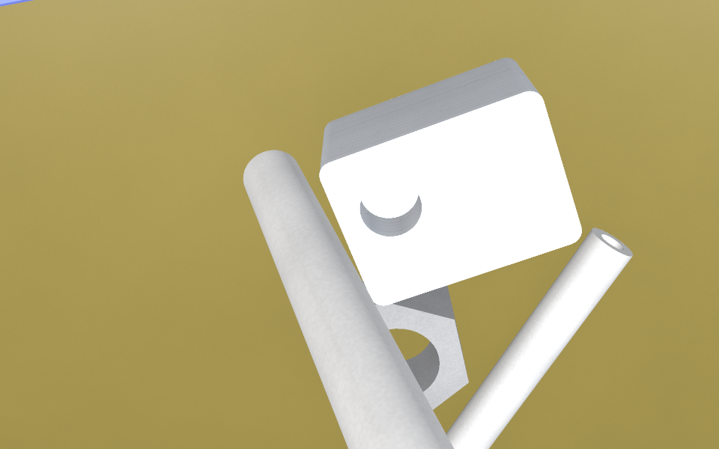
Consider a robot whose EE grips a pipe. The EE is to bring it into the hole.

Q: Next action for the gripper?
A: Swing the pipe's tail end 17° to the left and 4° nearer to the camera, pivoting on its leading end. Shift the pipe 29.5 mm to the right and 8.9 mm further from the camera. Then slide it straight in.
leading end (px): (272, 176)
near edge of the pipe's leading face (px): (273, 150)
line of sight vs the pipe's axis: 28°
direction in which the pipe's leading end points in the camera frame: [-0.28, -0.47, 0.84]
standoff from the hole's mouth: 6.4 mm
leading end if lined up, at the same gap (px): (391, 218)
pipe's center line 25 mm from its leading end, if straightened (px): (261, 219)
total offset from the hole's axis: 30.8 mm
